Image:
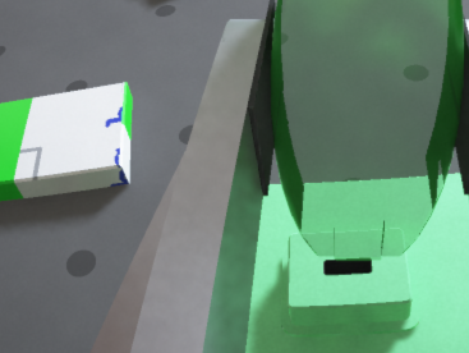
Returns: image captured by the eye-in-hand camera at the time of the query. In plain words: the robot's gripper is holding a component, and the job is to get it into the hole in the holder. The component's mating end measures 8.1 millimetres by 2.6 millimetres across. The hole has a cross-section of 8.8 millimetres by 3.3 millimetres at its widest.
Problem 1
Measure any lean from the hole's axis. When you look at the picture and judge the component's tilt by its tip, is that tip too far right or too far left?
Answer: The tip is too far left.
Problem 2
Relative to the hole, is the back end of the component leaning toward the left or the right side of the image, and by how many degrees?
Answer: Toward the right side, 2 degrees
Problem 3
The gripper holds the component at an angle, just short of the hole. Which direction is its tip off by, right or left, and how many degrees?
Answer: Left, 2 degrees
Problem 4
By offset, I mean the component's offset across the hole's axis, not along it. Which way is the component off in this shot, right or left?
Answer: It's off to the right.
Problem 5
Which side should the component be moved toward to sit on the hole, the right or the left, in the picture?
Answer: left
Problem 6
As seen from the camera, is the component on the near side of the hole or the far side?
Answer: near
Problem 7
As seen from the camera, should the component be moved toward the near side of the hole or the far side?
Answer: far
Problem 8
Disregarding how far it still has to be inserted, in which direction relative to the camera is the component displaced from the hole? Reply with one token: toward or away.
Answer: toward
